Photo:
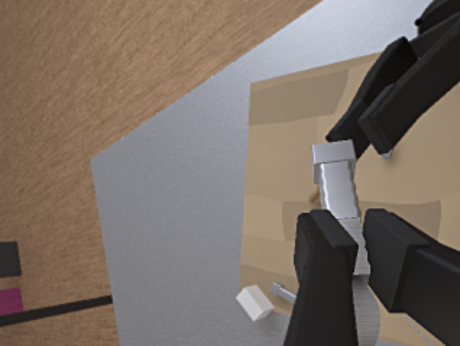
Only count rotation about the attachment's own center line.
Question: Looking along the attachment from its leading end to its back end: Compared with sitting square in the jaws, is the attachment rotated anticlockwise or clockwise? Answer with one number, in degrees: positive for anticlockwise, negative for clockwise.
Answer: -13
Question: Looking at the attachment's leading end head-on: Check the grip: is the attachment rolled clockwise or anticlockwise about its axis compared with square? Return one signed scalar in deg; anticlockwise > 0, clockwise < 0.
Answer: -13
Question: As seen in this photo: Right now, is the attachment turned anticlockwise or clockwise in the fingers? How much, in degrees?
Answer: Anticlockwise, 13°
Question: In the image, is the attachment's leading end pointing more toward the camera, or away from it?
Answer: Away
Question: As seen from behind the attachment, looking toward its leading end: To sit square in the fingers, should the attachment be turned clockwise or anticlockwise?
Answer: Clockwise
